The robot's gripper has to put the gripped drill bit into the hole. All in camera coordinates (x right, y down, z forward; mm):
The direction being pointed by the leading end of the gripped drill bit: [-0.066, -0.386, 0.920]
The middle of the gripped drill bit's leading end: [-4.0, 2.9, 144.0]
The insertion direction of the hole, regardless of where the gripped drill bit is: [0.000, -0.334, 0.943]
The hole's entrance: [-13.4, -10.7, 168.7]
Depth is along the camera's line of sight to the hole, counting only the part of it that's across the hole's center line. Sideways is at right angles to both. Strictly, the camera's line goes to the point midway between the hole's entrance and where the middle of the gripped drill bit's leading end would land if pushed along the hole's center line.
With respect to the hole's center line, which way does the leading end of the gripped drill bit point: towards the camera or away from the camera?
towards
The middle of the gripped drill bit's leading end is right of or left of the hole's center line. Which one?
right
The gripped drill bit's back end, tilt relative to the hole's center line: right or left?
right
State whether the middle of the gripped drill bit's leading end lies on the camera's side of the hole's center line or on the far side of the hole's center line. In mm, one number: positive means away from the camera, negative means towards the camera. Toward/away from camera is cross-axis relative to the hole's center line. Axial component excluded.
3
